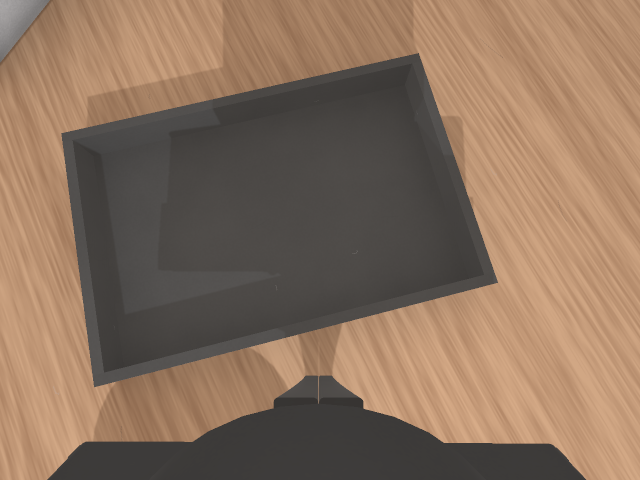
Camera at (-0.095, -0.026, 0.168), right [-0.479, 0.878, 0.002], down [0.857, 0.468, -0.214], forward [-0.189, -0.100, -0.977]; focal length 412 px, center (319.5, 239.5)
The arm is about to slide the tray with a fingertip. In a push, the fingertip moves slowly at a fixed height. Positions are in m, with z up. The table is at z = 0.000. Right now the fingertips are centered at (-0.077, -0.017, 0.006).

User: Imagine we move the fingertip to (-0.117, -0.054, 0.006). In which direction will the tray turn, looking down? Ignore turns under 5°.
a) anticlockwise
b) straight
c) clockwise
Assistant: b
